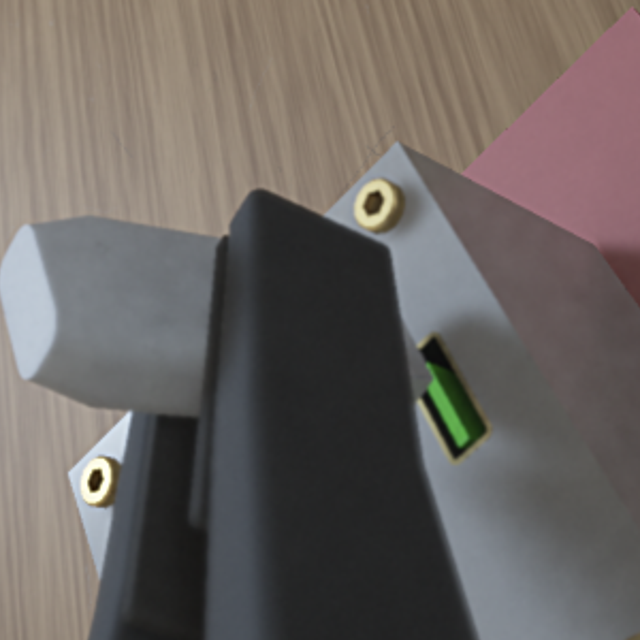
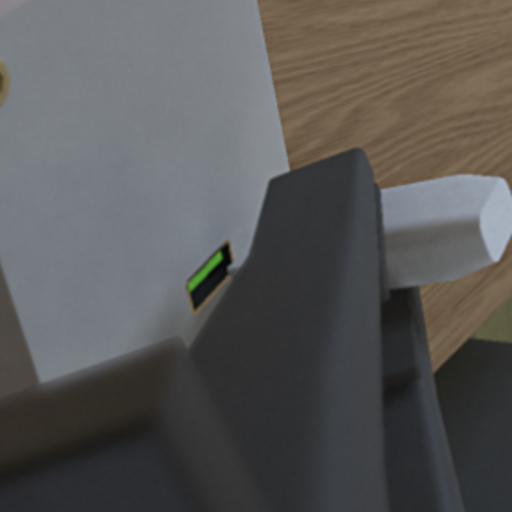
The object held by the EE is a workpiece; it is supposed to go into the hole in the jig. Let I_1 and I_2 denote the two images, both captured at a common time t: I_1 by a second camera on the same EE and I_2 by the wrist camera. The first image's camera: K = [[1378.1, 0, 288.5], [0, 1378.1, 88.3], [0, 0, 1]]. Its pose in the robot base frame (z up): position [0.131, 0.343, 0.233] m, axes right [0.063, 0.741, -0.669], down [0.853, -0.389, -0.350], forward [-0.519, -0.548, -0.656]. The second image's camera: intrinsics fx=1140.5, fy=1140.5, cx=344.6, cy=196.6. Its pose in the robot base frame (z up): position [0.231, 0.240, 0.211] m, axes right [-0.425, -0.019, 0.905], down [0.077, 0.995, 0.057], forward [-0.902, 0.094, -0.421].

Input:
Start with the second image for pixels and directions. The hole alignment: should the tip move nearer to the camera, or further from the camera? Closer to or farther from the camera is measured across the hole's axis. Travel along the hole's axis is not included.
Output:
nearer
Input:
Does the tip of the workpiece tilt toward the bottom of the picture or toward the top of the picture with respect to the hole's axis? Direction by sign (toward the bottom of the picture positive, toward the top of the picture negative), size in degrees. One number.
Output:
12
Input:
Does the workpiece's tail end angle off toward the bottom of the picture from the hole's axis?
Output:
no
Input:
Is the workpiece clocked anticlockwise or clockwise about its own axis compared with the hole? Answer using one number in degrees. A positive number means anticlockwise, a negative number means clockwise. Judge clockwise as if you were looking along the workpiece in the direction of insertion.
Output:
1
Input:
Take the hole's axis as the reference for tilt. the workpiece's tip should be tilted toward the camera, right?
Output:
yes
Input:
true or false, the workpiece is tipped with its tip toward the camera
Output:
false
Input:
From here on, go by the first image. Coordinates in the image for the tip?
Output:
(400,349)
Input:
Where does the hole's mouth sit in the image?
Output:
(444,396)
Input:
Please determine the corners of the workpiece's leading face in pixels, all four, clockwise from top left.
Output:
(388,290), (436,379), (412,410), (366,320)
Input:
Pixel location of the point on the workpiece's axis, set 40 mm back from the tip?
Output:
(35,301)
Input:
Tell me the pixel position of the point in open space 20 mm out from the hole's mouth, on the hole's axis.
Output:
(312,351)
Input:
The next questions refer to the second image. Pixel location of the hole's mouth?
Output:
(211,276)
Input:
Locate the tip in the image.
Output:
(249,261)
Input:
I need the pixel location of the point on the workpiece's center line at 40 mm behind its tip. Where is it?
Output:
(493,219)
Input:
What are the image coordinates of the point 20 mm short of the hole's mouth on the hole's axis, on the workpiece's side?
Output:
(332,288)
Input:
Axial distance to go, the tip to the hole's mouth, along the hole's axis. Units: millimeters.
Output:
3.8 mm
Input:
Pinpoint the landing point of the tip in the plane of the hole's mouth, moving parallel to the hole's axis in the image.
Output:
(227,259)
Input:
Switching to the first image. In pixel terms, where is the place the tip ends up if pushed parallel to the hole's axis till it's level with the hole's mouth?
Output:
(423,357)
